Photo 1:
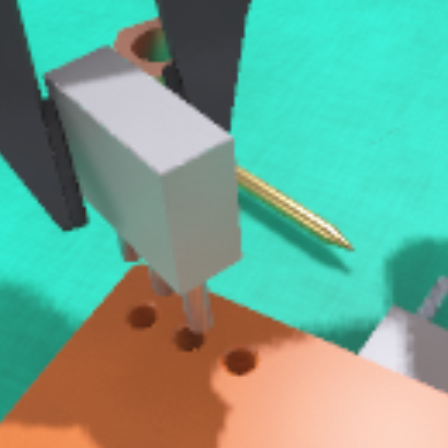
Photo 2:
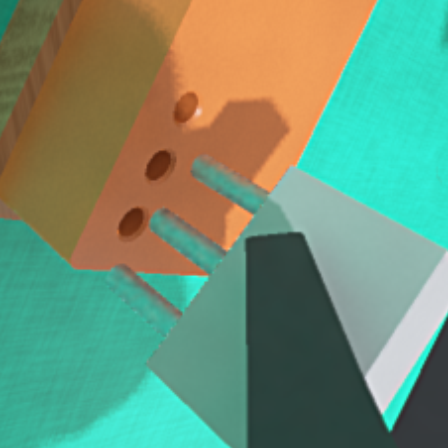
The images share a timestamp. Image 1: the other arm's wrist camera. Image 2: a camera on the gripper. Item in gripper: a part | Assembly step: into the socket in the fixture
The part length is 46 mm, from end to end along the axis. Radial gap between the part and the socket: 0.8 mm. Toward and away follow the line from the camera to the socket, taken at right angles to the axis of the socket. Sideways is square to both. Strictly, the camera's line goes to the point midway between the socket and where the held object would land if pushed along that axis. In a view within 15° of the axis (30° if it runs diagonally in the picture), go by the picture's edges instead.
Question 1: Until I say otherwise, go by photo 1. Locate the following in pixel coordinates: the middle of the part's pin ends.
(164, 287)

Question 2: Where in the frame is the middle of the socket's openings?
(189, 336)

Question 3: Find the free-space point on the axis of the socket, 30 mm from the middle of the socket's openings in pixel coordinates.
(166, 233)

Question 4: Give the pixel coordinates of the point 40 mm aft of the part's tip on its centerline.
(134, 128)

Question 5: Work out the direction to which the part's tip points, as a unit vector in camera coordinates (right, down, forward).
[0.03, 0.58, 0.81]

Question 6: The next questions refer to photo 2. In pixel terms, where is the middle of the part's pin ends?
(159, 219)

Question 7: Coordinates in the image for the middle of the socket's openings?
(160, 167)

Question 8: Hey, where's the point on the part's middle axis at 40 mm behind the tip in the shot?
(348, 358)

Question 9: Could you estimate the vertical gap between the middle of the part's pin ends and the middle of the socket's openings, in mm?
7.7 mm

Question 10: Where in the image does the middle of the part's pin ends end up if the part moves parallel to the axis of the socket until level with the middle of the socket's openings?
(131, 199)

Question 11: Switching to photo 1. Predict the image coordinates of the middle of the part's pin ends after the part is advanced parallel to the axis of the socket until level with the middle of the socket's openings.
(170, 311)

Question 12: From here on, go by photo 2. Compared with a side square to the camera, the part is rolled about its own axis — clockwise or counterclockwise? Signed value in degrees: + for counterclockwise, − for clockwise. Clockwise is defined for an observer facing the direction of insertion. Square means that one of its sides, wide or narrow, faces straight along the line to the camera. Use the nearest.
-4

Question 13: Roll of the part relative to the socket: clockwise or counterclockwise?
Clockwise

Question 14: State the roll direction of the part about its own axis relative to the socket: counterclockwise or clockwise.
Clockwise

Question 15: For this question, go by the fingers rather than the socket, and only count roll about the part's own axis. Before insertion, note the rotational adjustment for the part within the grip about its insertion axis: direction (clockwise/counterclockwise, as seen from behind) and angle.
Clockwise, 22°

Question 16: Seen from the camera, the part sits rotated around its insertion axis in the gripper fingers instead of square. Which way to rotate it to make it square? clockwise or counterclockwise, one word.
clockwise

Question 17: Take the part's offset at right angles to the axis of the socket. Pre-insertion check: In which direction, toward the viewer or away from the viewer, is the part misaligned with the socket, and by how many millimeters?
Toward the viewer, 1.6 mm

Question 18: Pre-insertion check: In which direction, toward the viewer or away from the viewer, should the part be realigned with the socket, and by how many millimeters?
Away from the viewer, 1.6 mm

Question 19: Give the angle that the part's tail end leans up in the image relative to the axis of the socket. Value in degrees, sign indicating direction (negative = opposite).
1

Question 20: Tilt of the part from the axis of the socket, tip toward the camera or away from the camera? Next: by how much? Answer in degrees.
Away, 2°
